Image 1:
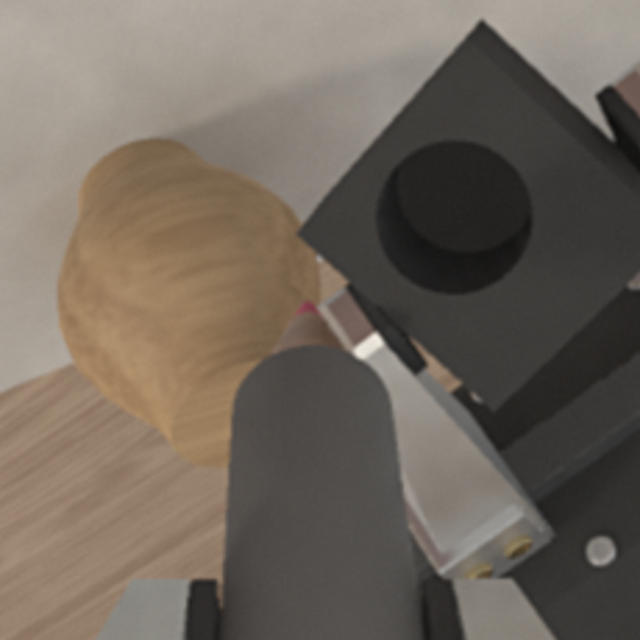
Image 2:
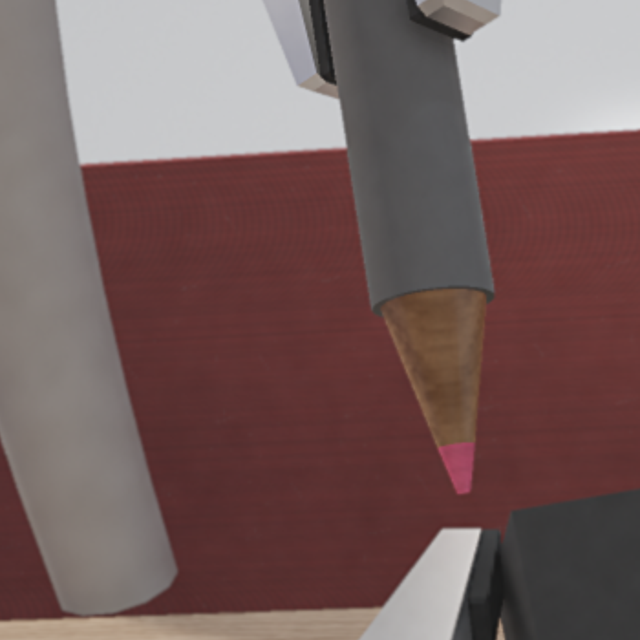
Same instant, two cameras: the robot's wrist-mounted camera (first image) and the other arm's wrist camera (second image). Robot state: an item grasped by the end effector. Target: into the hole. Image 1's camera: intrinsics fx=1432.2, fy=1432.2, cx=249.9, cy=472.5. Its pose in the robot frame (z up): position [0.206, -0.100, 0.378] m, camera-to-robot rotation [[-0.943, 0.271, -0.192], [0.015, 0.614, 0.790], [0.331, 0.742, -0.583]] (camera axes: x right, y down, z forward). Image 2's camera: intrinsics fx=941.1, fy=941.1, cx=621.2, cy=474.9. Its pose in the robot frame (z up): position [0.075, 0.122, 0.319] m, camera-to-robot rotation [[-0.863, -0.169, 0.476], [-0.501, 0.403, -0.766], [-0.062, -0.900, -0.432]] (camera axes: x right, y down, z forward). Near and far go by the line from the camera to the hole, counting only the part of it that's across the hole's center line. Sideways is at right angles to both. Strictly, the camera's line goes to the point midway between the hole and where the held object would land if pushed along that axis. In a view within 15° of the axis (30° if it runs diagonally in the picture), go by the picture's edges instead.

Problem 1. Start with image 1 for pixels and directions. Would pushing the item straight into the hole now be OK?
Not yet. Tilt the item's back end 13.9° left and 3.1° to the near side, pivoting on its leading end. Move the item 11.3 mm right and 15.5 mm to the near side. Then guide it straight in.
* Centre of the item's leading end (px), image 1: (307, 307)
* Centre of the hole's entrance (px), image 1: (453, 219)
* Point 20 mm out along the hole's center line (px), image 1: (438, 259)
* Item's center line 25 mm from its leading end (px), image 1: (311, 404)
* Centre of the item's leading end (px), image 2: (464, 492)
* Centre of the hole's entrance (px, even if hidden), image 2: (609, 535)
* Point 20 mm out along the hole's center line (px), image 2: (579, 403)
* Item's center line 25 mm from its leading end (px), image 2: (437, 322)
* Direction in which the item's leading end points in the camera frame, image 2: [0.16, 0.99, -0.04]
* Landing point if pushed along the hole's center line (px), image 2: (478, 570)
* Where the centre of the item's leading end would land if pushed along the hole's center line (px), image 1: (323, 282)
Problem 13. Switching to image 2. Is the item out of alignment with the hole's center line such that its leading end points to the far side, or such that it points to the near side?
Far side
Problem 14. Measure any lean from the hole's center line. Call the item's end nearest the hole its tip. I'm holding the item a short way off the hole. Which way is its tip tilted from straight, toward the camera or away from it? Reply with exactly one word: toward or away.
away
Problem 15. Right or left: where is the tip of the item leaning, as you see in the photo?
left
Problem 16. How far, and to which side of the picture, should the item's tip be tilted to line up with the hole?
2.9° to the right
